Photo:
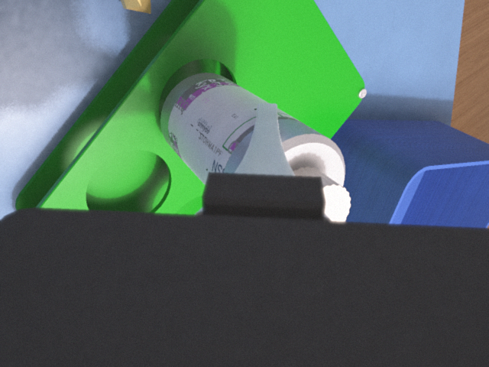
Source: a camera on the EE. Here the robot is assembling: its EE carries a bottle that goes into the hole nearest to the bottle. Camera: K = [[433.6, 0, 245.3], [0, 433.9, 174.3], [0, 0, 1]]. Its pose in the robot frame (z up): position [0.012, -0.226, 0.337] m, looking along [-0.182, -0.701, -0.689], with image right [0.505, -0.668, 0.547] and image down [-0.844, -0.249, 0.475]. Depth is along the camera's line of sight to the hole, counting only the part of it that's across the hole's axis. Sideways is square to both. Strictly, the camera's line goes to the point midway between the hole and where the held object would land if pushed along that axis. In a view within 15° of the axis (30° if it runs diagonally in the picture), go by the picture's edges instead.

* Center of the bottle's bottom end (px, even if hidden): (201, 115)
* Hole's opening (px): (200, 102)
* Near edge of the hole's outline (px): (169, 78)
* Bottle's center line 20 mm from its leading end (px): (221, 131)
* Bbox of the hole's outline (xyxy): [159, 58, 237, 142]
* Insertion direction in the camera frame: [-0.55, -0.48, 0.69]
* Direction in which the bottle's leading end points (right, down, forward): [-0.48, -0.43, 0.76]
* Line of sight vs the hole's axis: 36 deg
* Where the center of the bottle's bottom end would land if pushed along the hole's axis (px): (194, 110)

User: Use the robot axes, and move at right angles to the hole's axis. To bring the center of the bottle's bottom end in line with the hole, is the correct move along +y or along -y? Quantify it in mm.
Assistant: 0.7 mm -y

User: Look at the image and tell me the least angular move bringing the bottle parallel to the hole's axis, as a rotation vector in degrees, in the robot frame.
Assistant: [6, -1, 0]

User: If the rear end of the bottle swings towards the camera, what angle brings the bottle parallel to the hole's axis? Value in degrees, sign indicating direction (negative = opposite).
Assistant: -6

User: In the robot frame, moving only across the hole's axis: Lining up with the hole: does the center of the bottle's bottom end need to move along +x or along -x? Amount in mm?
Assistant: 4.0 mm +x

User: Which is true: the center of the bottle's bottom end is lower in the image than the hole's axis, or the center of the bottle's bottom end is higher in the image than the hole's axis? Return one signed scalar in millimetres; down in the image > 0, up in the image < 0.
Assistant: +4.1

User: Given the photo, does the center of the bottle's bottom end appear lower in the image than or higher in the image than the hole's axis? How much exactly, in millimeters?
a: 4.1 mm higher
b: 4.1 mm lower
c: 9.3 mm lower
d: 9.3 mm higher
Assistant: b

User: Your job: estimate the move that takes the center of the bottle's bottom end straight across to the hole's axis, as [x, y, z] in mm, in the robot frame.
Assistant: [4.0, -0.7, 0.0]

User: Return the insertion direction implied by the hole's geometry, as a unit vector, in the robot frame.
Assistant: [0.00, 0.00, -1.00]
